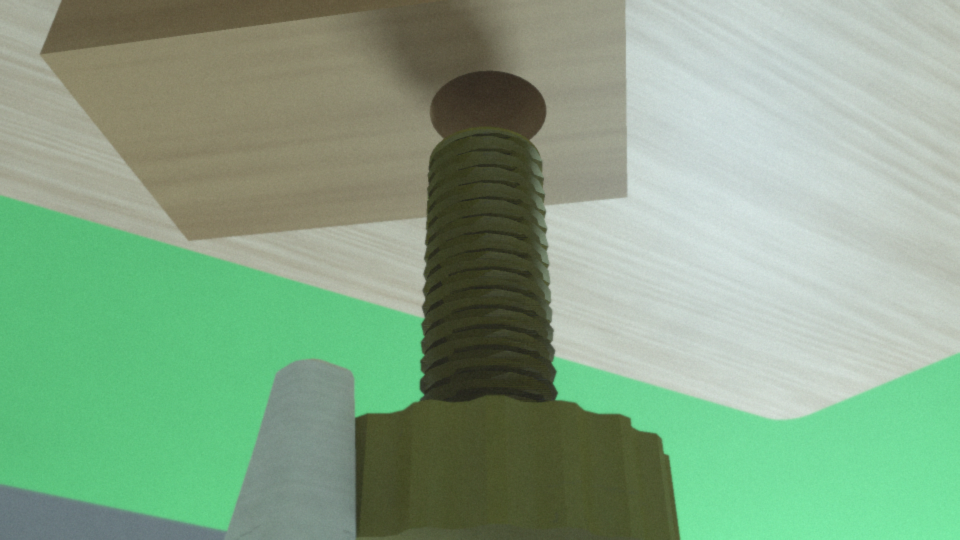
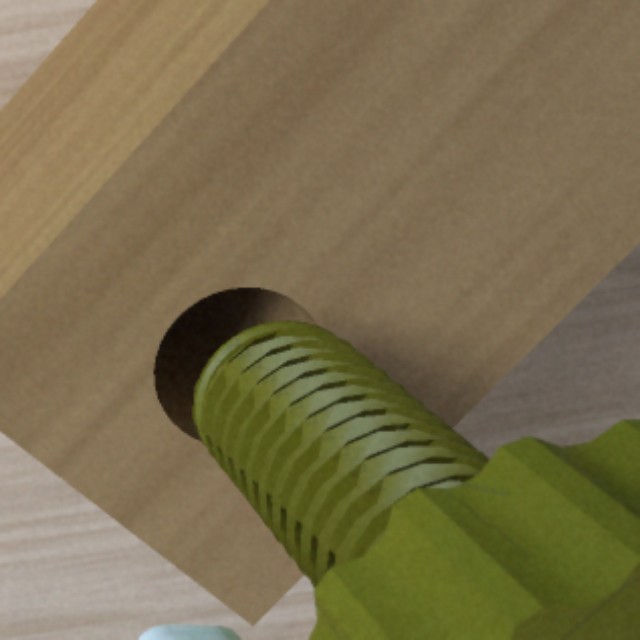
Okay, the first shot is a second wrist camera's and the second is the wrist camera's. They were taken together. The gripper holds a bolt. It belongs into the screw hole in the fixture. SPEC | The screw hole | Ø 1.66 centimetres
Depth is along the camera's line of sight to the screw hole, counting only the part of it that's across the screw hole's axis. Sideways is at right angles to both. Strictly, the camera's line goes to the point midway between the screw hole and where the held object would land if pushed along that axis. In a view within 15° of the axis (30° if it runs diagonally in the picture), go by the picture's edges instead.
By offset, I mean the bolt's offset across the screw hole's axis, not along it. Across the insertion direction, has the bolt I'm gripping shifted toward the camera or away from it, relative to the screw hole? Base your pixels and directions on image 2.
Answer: It has shifted toward the camera.
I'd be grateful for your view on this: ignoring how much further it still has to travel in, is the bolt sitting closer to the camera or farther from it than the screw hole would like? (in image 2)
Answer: closer
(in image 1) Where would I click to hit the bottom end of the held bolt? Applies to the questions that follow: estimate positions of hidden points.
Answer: [485, 162]
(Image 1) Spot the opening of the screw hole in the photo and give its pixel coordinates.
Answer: [488, 114]
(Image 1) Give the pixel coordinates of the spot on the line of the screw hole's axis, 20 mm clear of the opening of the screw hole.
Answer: [489, 228]
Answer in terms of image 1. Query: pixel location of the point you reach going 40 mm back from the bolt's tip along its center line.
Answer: [488, 441]
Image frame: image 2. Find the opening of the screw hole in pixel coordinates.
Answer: [240, 368]
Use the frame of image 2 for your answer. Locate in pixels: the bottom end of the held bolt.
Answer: [277, 398]
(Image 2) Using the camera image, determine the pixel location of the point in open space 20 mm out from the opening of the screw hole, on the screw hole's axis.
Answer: [338, 470]
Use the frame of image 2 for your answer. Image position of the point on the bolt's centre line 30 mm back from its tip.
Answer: [466, 592]
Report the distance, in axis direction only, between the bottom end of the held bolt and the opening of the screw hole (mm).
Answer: 8.4 mm
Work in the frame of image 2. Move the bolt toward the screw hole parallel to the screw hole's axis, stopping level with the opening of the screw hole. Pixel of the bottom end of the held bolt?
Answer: [239, 360]
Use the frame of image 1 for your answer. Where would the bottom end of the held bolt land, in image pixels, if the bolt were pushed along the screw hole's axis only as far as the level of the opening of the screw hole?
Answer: [484, 117]
